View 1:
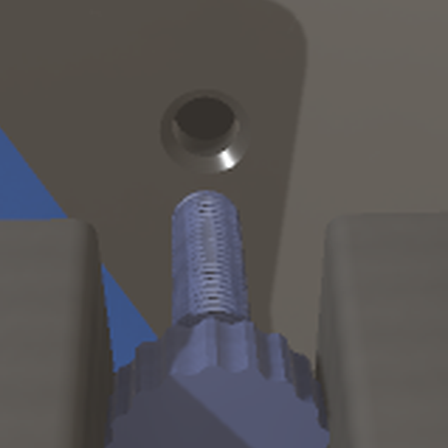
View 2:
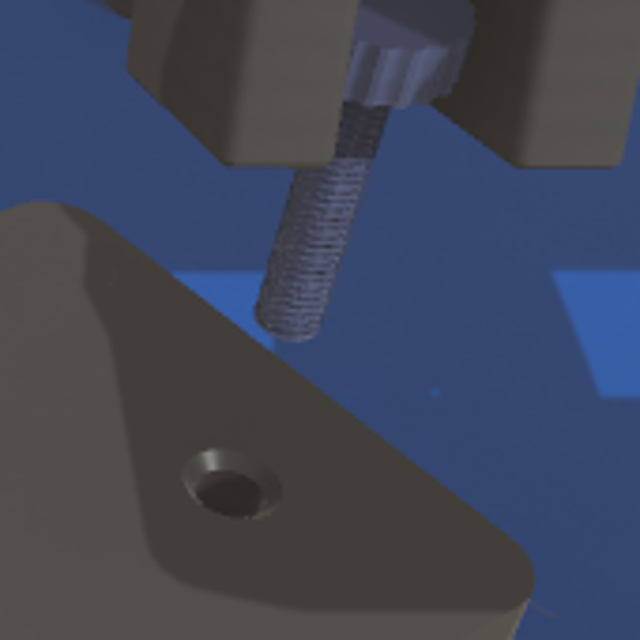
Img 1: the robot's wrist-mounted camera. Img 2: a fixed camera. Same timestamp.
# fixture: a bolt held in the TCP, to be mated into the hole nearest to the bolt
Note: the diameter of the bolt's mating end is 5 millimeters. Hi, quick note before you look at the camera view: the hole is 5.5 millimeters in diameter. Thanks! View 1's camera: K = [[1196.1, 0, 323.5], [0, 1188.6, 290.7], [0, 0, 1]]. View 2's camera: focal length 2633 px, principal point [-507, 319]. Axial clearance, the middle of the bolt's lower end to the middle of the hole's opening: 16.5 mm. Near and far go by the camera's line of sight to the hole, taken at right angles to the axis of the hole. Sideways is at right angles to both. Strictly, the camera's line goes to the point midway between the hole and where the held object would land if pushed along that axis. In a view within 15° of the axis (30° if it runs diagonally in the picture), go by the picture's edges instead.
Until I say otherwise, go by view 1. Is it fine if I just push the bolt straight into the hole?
Yes. It's lined up and straight, so slide it straight in.
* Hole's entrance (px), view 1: [205, 132]
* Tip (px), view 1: [206, 219]
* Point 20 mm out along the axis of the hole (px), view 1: [209, 242]
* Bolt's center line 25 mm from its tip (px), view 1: [216, 425]
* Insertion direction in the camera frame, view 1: [-0.10, -0.50, 0.86]
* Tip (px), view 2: [286, 321]
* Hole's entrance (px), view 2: [232, 483]
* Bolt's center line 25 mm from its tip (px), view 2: [373, 38]
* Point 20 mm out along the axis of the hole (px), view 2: [295, 284]
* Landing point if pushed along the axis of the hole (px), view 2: [235, 483]
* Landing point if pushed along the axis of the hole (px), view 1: [203, 132]

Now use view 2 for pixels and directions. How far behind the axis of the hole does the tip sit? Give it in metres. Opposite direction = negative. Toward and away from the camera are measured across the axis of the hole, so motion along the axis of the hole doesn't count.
+0.0001
